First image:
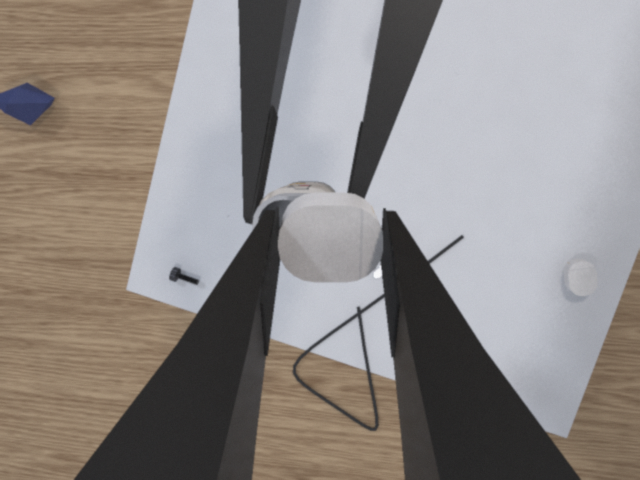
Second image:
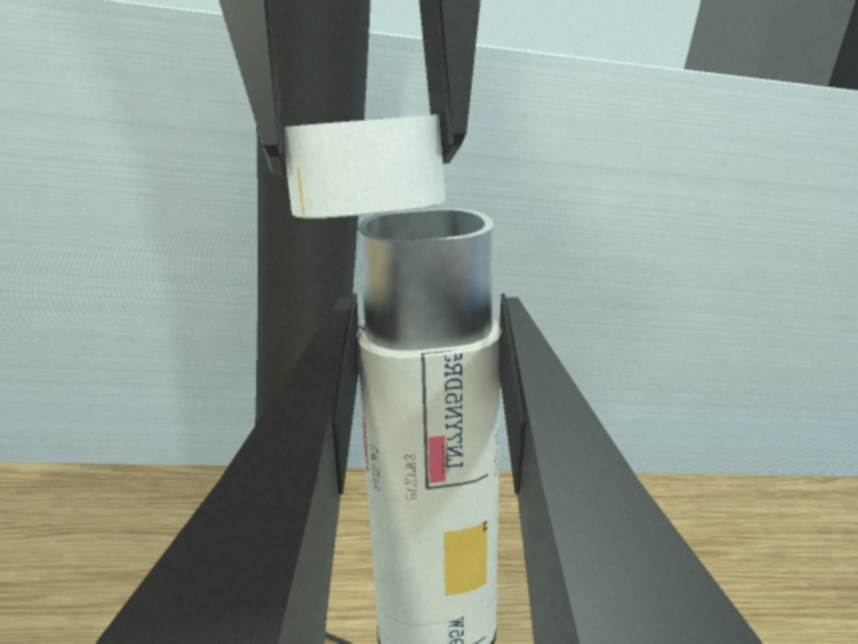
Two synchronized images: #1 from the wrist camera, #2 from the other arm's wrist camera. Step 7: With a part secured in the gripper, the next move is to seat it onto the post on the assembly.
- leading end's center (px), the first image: [329, 228]
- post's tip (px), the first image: [294, 227]
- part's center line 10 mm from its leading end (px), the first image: [330, 237]
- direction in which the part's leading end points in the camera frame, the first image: [0.00, -0.30, 0.95]
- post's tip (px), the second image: [425, 224]
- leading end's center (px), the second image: [369, 207]
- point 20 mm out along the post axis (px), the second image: [423, 124]
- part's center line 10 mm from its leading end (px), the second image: [364, 156]
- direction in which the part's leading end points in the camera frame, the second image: [0.08, 0.96, 0.26]
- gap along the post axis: 4.5 mm
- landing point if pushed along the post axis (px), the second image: [370, 228]
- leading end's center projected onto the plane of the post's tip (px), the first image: [329, 227]
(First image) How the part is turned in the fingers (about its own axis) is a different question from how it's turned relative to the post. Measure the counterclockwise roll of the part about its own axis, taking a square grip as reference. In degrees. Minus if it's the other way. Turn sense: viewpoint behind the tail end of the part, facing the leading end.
-0.1
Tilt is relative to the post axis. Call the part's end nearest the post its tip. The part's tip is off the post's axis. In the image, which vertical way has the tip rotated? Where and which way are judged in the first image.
Up
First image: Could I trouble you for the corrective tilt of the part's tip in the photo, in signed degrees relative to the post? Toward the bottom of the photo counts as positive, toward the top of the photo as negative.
+10.5°
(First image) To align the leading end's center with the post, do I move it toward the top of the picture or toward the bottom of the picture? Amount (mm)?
down, 0.2 mm
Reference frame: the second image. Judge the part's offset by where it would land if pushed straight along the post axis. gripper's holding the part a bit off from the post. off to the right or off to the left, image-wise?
to the left
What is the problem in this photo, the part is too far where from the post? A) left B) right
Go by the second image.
A
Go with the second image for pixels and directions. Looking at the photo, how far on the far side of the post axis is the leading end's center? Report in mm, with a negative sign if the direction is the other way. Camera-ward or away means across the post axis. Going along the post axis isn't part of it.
-1.6
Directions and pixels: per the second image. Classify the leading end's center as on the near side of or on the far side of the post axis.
near side
